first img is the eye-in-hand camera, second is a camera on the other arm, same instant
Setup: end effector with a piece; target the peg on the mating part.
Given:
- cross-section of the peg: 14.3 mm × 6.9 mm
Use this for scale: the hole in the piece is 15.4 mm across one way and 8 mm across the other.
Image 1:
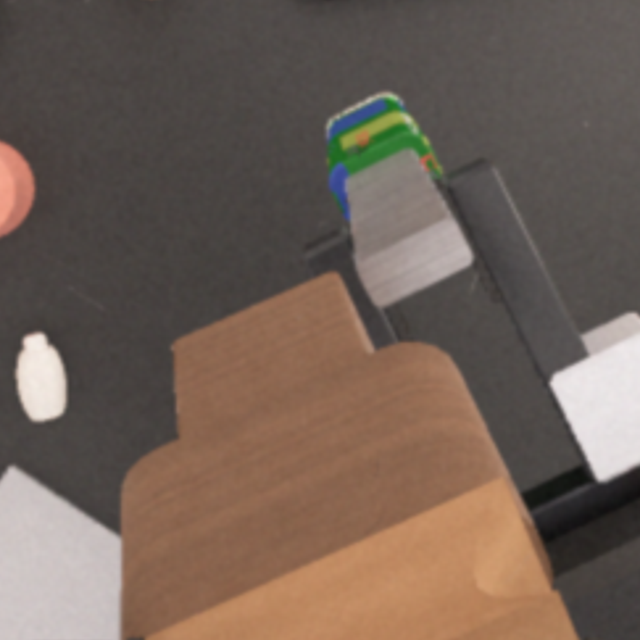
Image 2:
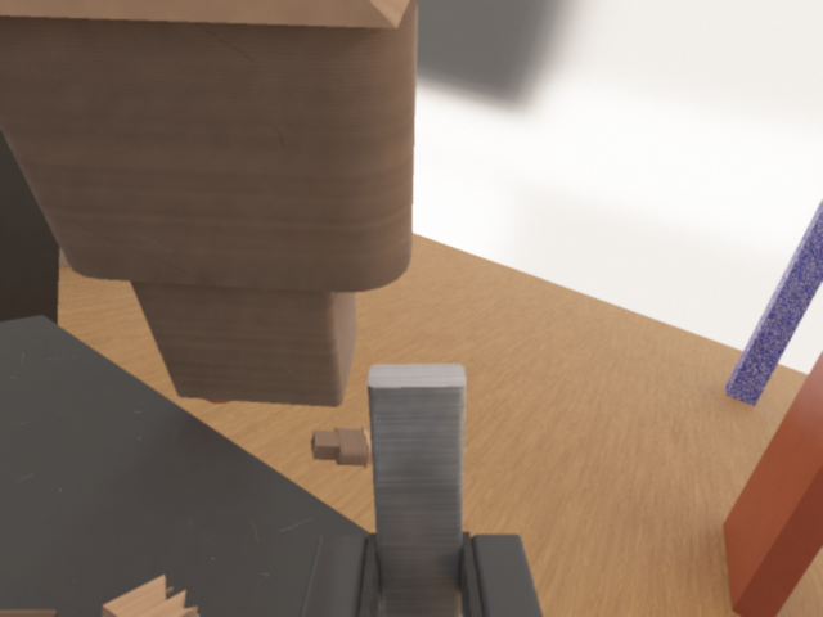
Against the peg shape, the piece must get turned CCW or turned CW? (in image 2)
CCW
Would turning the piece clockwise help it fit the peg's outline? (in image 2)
No.
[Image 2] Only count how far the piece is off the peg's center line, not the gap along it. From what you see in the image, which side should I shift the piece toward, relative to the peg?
The right
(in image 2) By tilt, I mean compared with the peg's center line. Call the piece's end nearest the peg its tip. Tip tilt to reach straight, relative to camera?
17.4° toward the camera.
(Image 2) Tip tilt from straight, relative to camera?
17.4° away from the camera.
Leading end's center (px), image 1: (276, 349)
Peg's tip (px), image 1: (414, 263)
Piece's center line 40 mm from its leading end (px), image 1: (331, 596)
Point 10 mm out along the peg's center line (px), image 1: (422, 285)
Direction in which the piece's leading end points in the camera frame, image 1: [-0.20, -0.39, 0.90]
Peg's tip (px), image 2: (416, 375)
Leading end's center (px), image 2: (273, 363)
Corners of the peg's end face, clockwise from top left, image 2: (370, 364), (462, 363), (467, 386), (366, 387)
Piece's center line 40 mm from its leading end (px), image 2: (206, 61)
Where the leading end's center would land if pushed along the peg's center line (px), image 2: (276, 381)
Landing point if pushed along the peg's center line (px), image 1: (277, 341)
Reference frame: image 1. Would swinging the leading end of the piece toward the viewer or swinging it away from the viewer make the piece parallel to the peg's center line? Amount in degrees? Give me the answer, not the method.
Away, 15.4 degrees
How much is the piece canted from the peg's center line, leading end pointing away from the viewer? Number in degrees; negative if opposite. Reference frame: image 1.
-15.4
